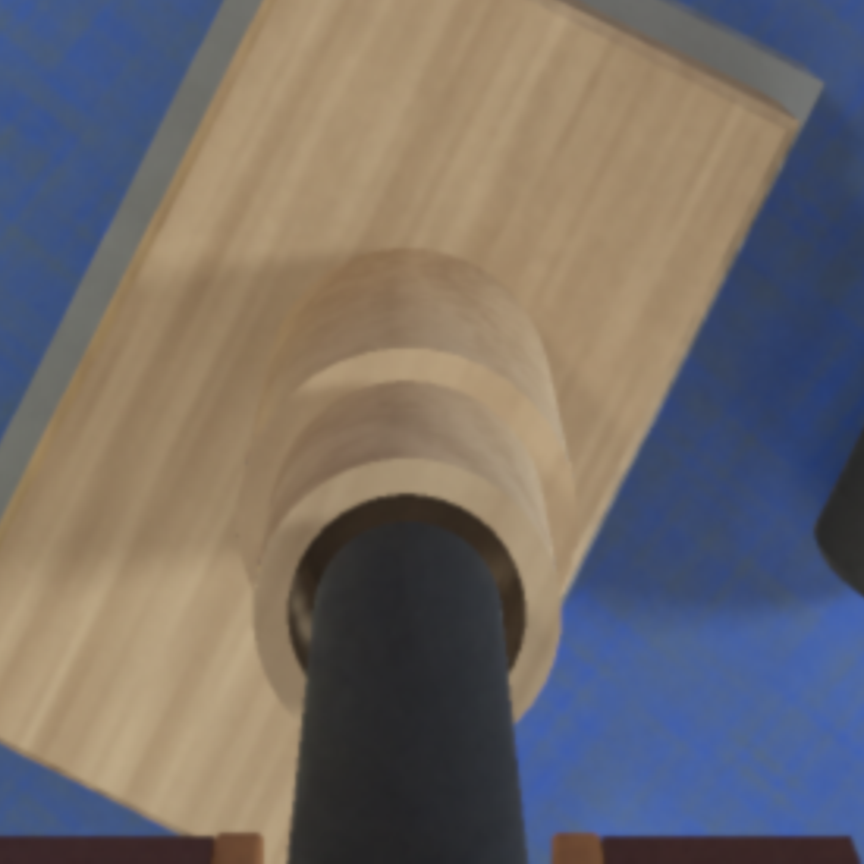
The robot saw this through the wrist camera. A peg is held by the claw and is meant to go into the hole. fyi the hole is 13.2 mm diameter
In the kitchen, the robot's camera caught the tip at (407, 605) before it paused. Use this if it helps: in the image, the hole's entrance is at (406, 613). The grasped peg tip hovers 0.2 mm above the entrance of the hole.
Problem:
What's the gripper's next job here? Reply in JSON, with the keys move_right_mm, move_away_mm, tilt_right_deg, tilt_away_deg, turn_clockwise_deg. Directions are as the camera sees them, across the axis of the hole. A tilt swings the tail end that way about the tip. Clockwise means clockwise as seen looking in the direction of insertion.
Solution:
{"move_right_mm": 0.0, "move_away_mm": 0.5, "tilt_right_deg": 0, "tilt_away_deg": 0, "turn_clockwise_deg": 0}
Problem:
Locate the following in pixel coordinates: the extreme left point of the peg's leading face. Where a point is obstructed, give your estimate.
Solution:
(335, 605)
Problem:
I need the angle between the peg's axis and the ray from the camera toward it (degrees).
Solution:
25
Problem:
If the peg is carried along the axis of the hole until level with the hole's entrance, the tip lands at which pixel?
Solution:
(407, 604)
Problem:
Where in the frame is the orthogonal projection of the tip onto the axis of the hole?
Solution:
(406, 614)
